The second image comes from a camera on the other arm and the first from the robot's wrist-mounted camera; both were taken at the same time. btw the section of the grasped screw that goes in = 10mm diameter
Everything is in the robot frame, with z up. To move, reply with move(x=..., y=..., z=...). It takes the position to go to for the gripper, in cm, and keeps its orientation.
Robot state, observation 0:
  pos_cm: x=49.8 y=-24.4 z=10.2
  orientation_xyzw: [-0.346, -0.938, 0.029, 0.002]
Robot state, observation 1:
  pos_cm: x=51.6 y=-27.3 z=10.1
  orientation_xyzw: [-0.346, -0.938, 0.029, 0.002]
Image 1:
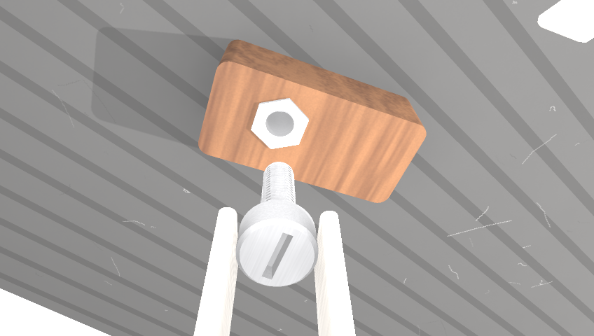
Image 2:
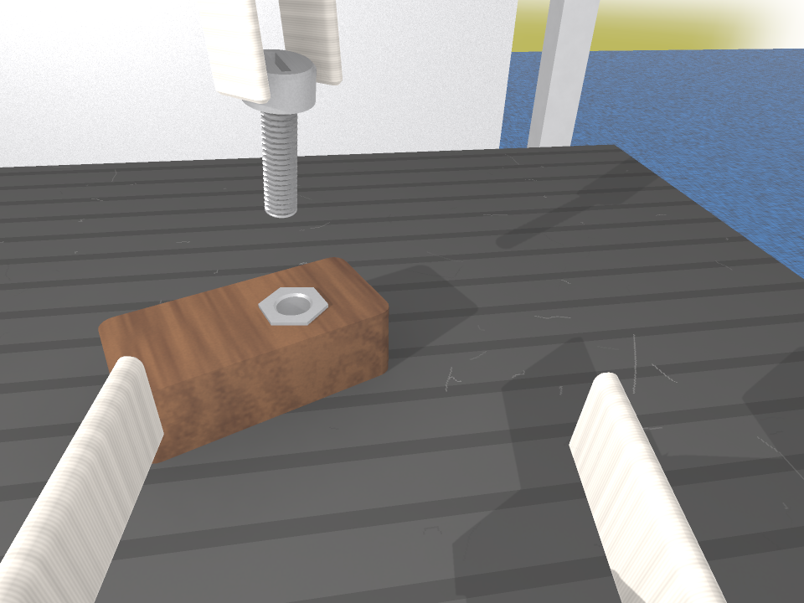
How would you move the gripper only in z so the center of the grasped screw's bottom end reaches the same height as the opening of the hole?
move(x=51.6, y=-27.3, z=6.5)

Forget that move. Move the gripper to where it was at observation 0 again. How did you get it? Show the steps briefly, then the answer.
Now at x=51.6 y=-27.3 z=10.1
Move by x=-1.8 y=2.9 z=0.1
x: 51.6 - 1.8 = 49.8
y: -27.3 + 2.9 = -24.4
z: 10.1 + 0.1 = 10.2
=> move(x=49.8, y=-24.4, z=10.2)

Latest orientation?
[-0.346, -0.938, 0.029, 0.002]
